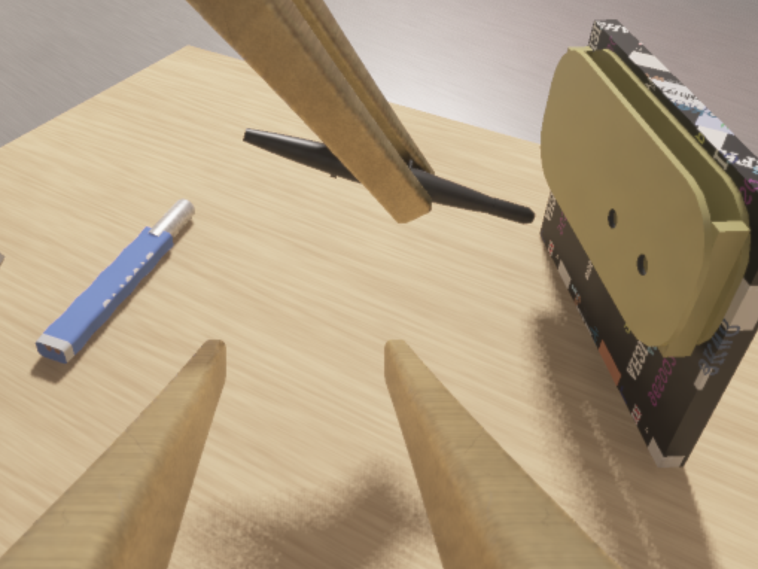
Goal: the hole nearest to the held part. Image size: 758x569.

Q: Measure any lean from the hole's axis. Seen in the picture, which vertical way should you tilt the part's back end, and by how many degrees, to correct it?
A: Down, 18°
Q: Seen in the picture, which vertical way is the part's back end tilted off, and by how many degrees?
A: Up, 18°
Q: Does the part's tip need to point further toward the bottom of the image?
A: No
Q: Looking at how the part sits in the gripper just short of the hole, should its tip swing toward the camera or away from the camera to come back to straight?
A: Its tip should swing 2° away from the camera.
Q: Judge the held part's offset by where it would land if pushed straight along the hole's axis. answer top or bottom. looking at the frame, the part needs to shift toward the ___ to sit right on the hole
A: bottom
